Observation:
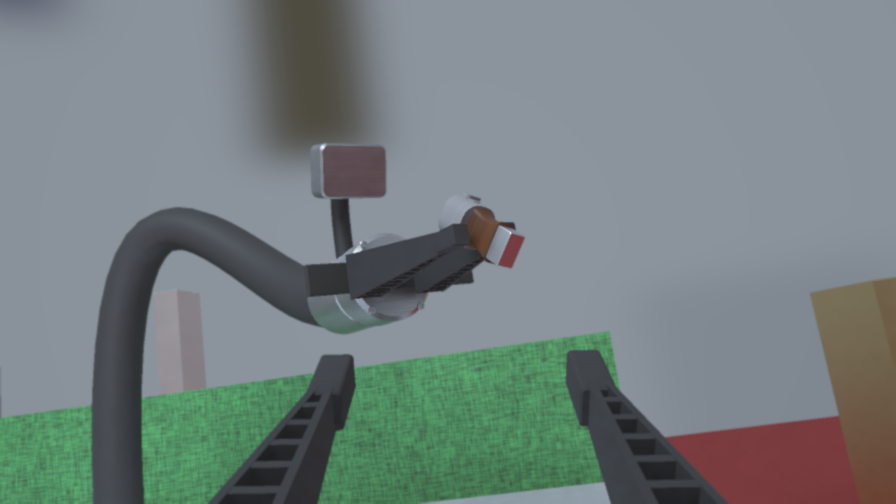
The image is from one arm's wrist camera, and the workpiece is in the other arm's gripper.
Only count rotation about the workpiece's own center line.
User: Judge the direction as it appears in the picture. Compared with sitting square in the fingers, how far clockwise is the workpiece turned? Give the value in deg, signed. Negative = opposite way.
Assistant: +15
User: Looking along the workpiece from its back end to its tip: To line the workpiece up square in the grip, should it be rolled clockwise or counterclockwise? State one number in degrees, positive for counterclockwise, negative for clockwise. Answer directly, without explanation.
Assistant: -15
